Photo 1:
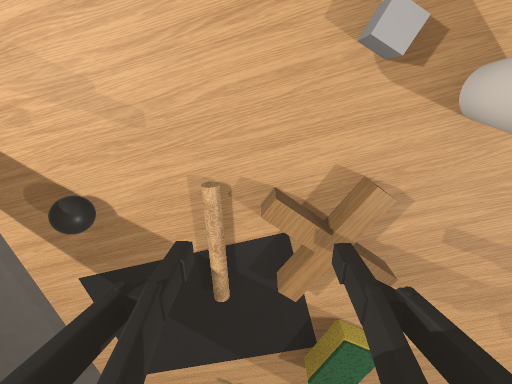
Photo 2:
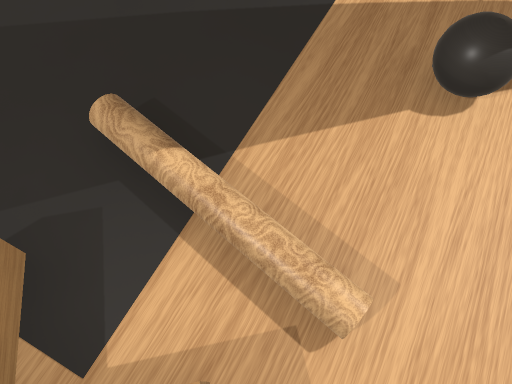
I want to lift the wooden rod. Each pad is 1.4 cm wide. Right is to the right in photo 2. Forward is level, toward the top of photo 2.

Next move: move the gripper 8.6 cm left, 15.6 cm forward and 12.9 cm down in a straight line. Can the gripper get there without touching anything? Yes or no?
Yes
